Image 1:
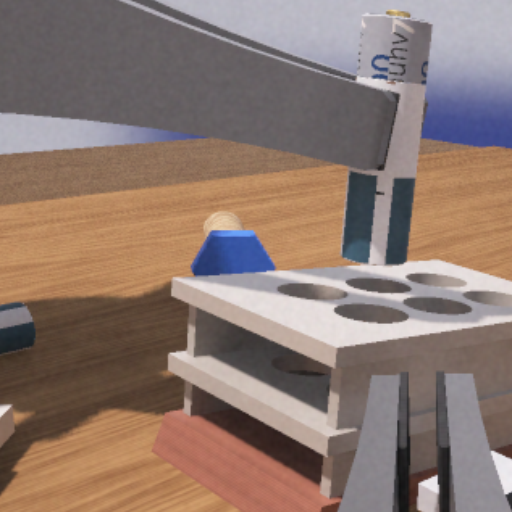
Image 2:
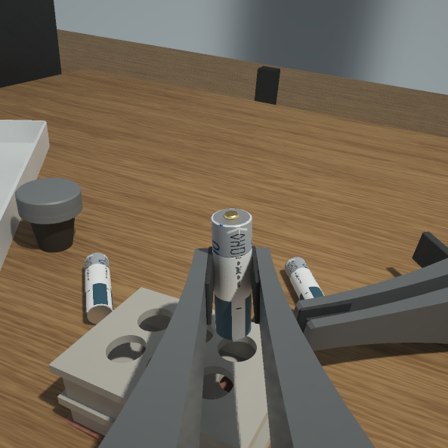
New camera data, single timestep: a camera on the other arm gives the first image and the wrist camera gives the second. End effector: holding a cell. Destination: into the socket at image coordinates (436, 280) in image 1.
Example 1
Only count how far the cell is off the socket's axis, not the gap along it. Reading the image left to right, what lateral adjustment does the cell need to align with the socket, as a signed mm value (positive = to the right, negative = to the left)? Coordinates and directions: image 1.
+15.4 mm

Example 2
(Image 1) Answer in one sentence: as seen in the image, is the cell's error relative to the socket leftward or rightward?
Its error is leftward.

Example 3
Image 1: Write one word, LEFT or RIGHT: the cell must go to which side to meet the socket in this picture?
RIGHT

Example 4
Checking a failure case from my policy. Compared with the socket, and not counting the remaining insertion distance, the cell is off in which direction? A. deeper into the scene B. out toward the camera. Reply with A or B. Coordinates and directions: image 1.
B
